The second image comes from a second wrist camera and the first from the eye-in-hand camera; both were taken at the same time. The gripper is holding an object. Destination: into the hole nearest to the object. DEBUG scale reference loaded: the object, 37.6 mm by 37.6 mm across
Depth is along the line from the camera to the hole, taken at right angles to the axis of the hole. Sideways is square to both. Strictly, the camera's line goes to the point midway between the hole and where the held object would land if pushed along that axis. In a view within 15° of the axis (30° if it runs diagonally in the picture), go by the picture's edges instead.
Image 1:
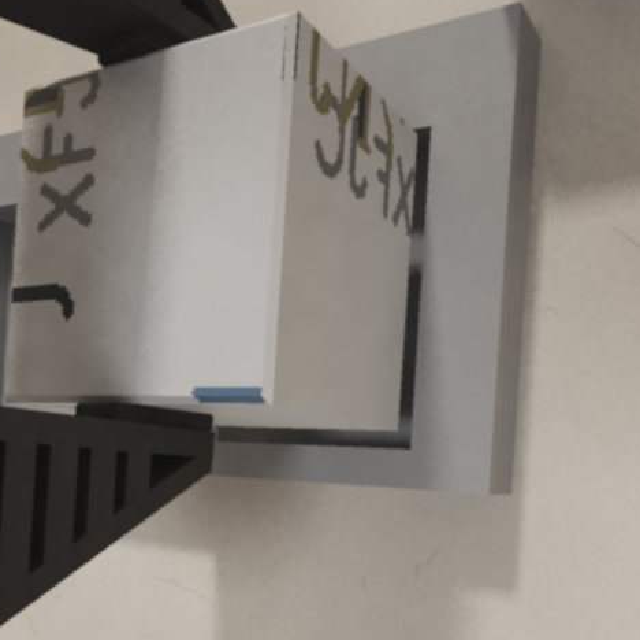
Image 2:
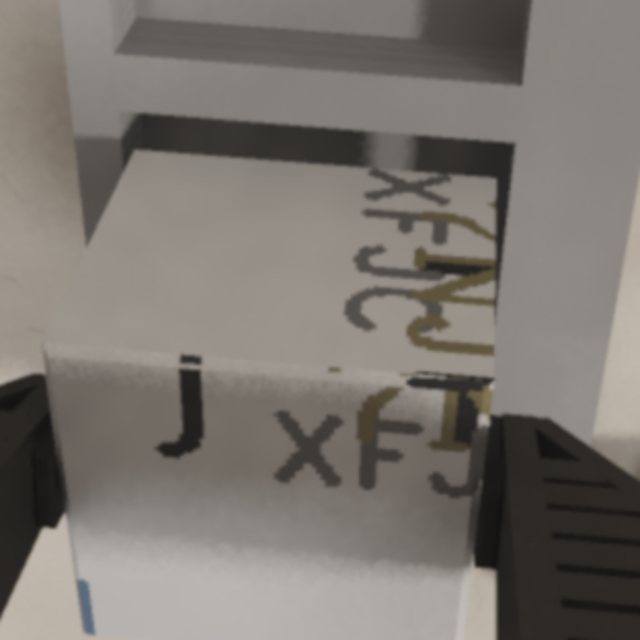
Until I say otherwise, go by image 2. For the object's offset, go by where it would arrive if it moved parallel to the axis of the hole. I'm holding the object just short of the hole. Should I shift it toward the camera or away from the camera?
I should shift it toward the camera.
